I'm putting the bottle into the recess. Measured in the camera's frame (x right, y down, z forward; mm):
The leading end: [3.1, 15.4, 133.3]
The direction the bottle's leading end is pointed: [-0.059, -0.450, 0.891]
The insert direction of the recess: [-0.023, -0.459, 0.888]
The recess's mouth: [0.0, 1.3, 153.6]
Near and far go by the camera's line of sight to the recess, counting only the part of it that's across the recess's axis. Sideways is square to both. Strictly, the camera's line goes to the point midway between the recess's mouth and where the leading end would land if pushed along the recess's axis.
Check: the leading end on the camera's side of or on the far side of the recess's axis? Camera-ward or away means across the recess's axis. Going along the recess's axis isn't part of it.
Far side
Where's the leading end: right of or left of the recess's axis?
Right
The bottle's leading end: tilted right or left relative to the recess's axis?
Left
